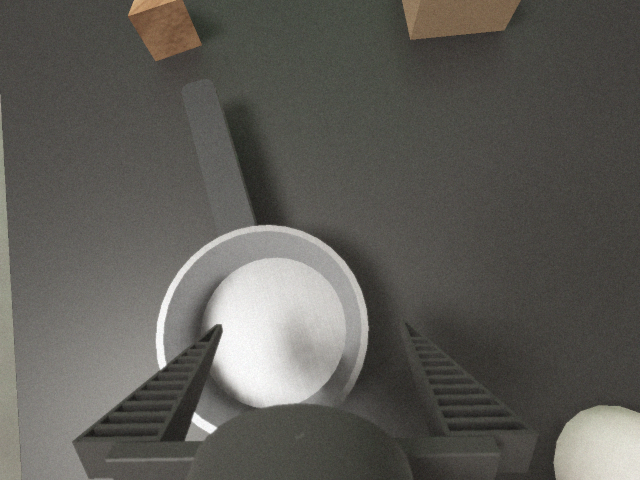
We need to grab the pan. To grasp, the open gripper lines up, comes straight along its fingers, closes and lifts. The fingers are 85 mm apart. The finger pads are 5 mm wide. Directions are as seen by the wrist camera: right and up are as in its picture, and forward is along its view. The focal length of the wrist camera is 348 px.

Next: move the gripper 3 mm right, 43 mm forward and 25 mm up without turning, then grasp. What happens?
It swings in the fingers, since they grip too far from its center of mass.

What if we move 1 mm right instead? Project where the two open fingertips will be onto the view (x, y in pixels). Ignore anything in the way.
(225, 327) and (402, 323)

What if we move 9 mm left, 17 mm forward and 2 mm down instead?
(215, 324) and (375, 320)
